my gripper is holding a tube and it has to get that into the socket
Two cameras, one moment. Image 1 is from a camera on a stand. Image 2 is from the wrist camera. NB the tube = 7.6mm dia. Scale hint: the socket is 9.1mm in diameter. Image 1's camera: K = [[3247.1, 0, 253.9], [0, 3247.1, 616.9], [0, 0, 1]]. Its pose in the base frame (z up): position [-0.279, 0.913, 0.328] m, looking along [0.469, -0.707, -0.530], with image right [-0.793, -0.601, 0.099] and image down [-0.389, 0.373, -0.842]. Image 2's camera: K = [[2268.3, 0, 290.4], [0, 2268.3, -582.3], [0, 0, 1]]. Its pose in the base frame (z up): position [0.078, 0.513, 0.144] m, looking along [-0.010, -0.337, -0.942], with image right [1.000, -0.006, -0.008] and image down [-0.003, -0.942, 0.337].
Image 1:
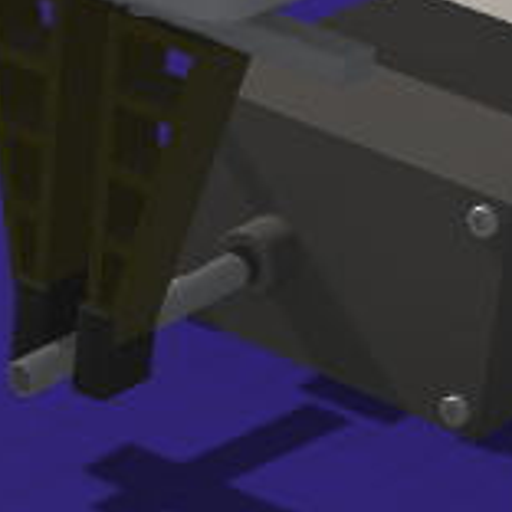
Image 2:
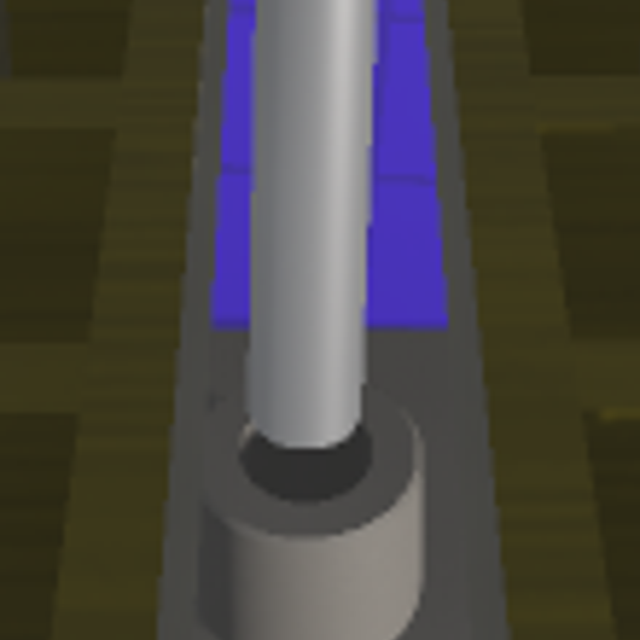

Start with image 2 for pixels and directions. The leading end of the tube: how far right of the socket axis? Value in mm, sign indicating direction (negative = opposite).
-0.1
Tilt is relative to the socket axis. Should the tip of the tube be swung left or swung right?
It should be swung right.
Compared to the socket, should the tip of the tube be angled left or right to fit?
Right.
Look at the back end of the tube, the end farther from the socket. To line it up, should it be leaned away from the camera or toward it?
Toward it
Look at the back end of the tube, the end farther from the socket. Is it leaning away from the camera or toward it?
Away
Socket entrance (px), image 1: (244,265)
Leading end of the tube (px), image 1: (234,270)
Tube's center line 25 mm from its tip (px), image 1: (158,309)
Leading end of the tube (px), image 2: (304,407)
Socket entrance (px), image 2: (306,450)
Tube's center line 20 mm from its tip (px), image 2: (311,150)
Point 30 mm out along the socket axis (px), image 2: (304,72)
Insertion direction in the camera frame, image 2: [0.01, 0.94, 0.34]
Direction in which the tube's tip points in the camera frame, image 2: [-0.02, 0.95, 0.30]
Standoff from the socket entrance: 3.7 mm
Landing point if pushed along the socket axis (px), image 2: (304,450)
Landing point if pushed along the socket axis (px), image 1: (244,265)
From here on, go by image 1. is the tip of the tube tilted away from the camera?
no
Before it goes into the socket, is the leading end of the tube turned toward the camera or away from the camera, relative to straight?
toward
